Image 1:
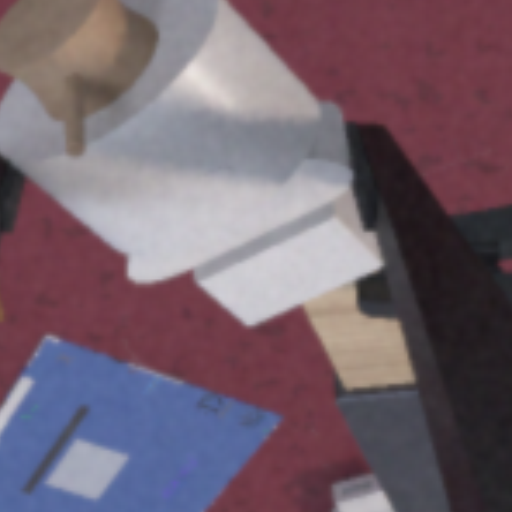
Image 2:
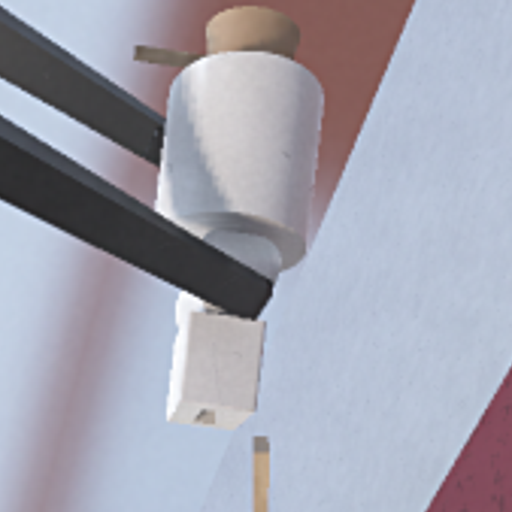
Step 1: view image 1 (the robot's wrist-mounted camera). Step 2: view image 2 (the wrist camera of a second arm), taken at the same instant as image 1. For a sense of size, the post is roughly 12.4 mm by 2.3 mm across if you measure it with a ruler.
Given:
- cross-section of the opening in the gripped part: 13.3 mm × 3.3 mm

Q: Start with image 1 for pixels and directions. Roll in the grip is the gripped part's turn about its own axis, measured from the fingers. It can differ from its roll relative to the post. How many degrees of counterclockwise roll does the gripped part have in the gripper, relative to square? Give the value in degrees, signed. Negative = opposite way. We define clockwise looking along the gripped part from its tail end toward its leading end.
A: 4
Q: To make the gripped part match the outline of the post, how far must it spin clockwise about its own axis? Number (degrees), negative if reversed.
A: 8
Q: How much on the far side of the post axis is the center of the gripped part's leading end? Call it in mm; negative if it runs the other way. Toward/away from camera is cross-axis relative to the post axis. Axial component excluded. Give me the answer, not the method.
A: -6.9
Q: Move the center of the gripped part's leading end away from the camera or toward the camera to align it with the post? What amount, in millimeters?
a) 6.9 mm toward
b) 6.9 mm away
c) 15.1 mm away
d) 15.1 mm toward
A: b
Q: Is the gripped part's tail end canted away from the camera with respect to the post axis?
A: yes
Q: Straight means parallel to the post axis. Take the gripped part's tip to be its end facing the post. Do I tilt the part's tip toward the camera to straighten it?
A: No.
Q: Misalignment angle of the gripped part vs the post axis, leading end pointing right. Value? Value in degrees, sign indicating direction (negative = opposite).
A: 15
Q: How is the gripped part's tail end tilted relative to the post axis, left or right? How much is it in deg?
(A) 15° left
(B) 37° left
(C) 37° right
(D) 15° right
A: A
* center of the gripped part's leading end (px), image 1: [309, 266]
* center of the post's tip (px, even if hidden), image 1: [316, 231]
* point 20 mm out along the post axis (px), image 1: [282, 155]
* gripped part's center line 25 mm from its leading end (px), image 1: [203, 166]
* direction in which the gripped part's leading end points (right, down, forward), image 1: [0.62, 0.54, 0.57]
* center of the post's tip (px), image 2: [260, 444]
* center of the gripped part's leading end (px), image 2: [208, 417]
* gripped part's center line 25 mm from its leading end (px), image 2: [228, 244]
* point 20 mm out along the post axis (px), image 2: [261, 301]
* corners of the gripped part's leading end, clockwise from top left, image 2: [177, 401], [257, 412], [235, 430], [165, 421]
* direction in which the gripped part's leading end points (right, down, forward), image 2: [-0.12, 0.99, -0.03]
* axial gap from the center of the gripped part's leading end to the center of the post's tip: 3.8 mm
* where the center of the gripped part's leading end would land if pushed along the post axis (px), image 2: [208, 443]
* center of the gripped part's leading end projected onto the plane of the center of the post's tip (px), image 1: [315, 279]
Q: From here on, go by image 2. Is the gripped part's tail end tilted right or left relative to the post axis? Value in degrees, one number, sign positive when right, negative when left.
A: 7
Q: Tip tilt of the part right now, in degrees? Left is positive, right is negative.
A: +7°
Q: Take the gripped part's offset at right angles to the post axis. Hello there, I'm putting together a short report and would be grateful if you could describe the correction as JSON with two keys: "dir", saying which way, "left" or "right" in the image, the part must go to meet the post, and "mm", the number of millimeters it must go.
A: {"dir": "right", "mm": 7.5}
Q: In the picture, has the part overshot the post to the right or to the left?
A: It has overshot to the left.
